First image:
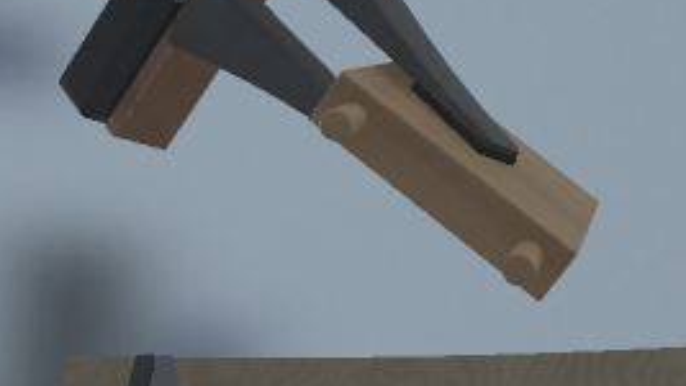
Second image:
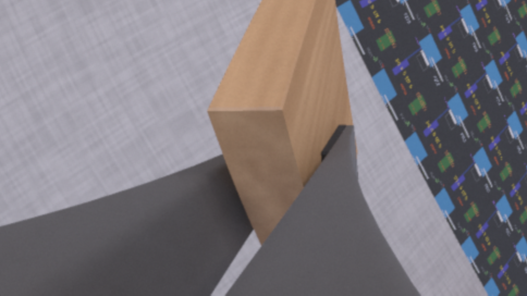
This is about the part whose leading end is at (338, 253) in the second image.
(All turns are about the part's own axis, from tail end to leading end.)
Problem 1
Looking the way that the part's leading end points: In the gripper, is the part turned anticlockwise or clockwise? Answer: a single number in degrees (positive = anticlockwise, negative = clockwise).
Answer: 0
